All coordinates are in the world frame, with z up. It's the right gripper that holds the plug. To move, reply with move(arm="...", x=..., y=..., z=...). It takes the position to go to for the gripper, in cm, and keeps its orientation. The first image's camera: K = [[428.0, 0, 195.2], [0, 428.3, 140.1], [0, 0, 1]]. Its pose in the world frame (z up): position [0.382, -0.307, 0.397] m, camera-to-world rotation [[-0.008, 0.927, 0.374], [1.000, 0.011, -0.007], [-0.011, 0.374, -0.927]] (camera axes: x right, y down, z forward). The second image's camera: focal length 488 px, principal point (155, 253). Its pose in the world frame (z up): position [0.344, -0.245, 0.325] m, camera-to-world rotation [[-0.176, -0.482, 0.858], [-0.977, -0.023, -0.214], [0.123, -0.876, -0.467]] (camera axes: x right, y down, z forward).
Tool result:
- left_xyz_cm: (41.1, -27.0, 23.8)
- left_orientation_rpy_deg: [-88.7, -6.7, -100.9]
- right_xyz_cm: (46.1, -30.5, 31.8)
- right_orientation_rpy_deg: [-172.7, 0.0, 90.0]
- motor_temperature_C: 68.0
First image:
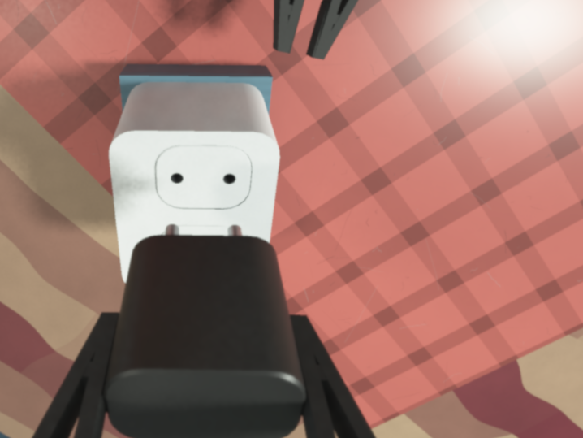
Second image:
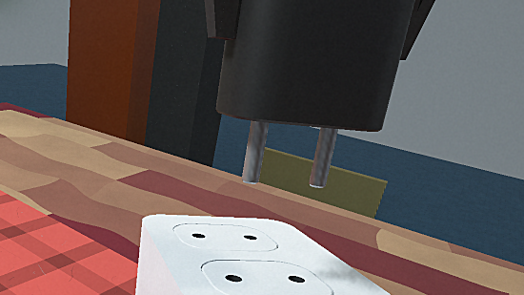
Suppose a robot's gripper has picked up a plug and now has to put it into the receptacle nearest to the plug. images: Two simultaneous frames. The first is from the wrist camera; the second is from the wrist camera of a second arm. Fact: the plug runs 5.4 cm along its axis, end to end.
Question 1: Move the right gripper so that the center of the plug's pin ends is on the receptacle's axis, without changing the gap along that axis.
move(arm="right", x=46.1, y=-30.5, z=31.8)
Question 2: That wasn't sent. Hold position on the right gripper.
move(arm="right", x=46.1, y=-30.5, z=31.8)
